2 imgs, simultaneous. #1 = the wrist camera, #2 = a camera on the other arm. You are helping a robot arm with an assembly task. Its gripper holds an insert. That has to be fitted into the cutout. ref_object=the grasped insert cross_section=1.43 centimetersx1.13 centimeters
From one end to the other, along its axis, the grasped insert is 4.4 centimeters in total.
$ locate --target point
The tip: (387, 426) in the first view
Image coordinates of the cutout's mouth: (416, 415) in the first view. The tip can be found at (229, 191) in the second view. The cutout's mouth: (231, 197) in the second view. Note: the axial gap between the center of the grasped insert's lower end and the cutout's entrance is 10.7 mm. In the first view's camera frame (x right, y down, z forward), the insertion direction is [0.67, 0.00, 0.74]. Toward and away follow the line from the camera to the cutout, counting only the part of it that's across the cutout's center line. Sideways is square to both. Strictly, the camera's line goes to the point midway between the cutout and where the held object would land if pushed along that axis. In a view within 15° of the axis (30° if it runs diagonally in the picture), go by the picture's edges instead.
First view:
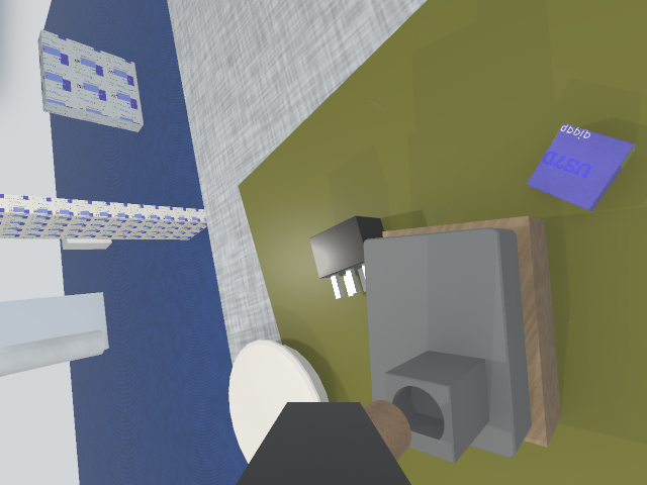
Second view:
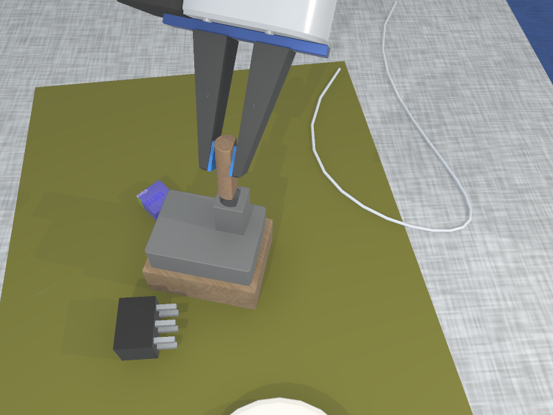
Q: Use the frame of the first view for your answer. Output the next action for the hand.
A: Tilt the insert's tail end 3° toward the top of the picture and 3° further from the camera, pivoting on its tip. Roll it 4° anticlockwise, as seen from its tail end. Move the insert 2.2 mm toward the bottom of the picture and 2.5 mm nearer to the camera. Then guide it straight in.
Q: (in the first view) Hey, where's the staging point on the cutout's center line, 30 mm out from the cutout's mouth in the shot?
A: (354, 464)
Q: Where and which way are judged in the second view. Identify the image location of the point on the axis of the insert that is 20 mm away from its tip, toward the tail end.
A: (228, 171)
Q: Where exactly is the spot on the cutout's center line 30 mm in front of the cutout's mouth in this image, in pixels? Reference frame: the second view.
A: (228, 169)
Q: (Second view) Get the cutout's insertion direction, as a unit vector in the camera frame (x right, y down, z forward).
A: [-0.04, 0.56, 0.83]
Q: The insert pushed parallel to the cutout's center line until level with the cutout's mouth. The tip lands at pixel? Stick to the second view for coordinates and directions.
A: (229, 201)
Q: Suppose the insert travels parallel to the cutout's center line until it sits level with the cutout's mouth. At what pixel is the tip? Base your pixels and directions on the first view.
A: (406, 412)
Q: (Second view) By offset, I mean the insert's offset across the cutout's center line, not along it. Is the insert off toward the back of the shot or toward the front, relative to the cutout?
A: Toward the front
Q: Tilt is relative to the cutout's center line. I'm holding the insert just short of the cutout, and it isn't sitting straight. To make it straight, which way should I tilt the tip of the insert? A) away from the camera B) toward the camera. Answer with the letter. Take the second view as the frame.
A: A
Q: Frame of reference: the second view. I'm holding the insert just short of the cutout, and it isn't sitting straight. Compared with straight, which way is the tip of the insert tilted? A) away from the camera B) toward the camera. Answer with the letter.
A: B
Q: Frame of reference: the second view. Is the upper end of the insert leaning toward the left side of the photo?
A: No
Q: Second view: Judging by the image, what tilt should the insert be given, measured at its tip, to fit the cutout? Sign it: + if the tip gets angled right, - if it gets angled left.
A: 2°
